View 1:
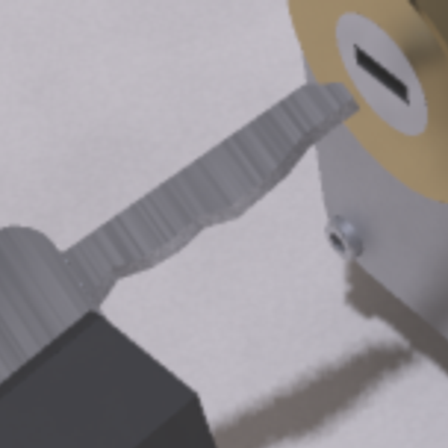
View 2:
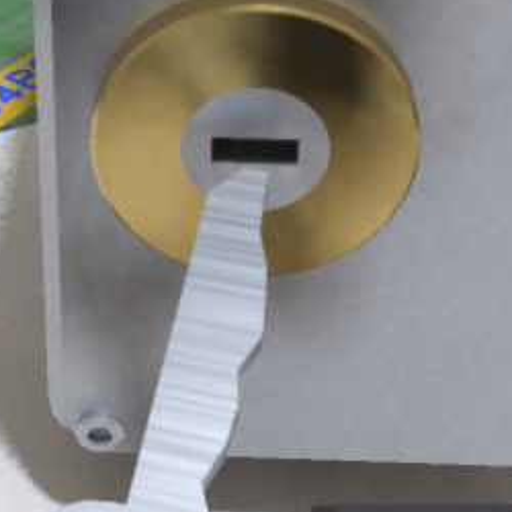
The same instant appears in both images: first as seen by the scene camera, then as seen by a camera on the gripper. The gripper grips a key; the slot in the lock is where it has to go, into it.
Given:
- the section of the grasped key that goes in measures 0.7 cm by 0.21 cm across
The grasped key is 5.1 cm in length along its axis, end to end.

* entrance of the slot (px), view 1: [382, 74]
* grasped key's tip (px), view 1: [351, 96]
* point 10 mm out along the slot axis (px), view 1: [300, 128]
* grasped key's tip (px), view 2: [256, 178]
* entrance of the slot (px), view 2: [254, 150]
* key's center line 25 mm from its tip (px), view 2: [193, 450]
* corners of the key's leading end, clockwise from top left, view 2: [244, 168], [269, 172], [268, 187], [244, 183]
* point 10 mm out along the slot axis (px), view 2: [258, 222]
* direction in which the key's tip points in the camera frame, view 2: [0.24, -0.68, 0.70]
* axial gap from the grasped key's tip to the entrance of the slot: 3.8 mm
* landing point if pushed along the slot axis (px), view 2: [255, 152]
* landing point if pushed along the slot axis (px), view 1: [382, 75]
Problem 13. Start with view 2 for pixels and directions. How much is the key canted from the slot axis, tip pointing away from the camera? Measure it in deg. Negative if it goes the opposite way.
-16
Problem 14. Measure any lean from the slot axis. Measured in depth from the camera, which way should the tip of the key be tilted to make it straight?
Away from the camera
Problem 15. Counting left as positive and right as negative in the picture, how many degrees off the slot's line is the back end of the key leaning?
13°
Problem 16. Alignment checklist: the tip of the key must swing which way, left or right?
left
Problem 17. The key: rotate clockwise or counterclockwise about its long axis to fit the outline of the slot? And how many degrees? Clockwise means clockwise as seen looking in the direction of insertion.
0°
